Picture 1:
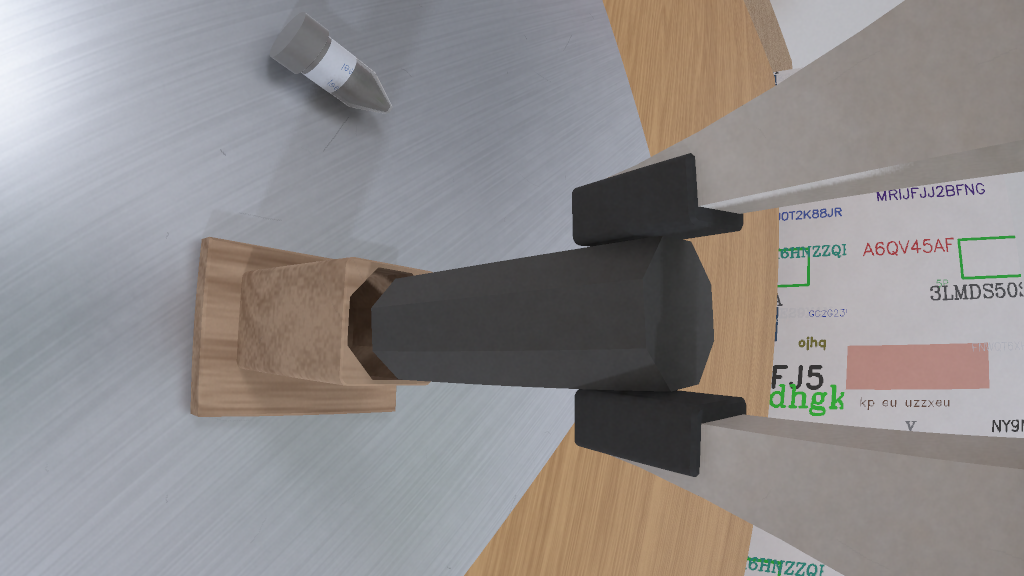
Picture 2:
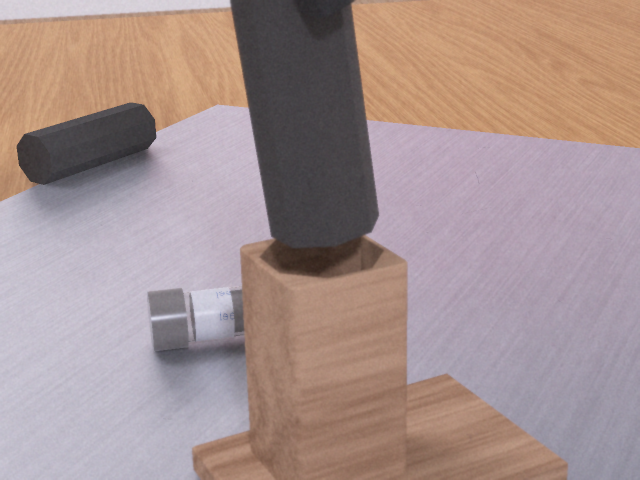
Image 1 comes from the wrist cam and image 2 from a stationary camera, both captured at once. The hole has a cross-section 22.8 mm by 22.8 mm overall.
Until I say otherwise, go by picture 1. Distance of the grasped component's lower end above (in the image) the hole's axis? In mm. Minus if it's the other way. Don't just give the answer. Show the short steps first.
Leading end at (413, 328), hole at (392, 324)
Gap along the axis ≈ 5.9 mm
Pushed straight in, it lands at (394, 328)
Its miss has a component of 3.5 px toward the bottom of the picture
Scale that way ≈ 4.83 px/mm
Offset = 3.5 / 4.83 = 0.7 mm
Answer: -0.7
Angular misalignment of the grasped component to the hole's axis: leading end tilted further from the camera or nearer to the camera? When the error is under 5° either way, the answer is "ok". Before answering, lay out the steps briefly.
Leading end at (413, 328)
50 mm back along its center line: (627, 316)
If it were straight, that would be at (647, 330)
The difference has a component of 16.8 px nearer to the camera
At about 2.91 px/mm, that's 16.8 / 2.91 = 5.8 mm
Its rear end leans asin(5.8 / 50) = 7° that way, so its leading end points further from the camera
Answer: further
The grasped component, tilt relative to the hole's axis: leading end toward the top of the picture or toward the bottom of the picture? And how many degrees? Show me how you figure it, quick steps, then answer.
Leading end at (413, 328)
50 mm back along its center line: (627, 316)
If it were straight, that would be at (647, 330)
The difference has a component of 13.5 px toward the top of the picture
At about 6.94 px/mm, that's 13.5 / 6.94 = 1.9 mm
Its rear end leans asin(1.9 / 50) = 2° that way, so its leading end points toward the bottom of the picture
Answer: down, 2°
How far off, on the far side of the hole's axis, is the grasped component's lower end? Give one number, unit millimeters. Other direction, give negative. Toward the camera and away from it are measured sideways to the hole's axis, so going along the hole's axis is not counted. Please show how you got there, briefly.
Picture 1: leading end at (413, 328), hole at (392, 324)
Picture 2: leading end at (325, 225), hole at (321, 253)
Let g be the gap along the axis, d the offset away from picture 1's camera, and s the offset downward in picture 1
s ≈ 0.7 mm
In picture 1 it looks 4.2 mm out along the axis: 0.65 g + 0.76 d = 4.2
In picture 2 it looks 5.3 mm out along the axis: 0.93 g + 0.19 d - 0.32 s = 5.3
Solving: g = 5.8 mm, d = 0.5 mm
Answer: 0.5
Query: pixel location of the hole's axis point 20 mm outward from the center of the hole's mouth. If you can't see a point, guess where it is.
(463, 325)
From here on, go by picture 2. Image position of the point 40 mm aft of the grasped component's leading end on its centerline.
(293, 20)
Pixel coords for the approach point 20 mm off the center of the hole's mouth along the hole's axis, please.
(319, 155)
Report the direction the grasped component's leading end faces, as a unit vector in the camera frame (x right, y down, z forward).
[0.14, 0.91, 0.38]
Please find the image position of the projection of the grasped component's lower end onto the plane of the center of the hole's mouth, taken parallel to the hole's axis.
(326, 254)
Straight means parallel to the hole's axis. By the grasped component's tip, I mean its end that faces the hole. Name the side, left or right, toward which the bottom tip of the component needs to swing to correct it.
left
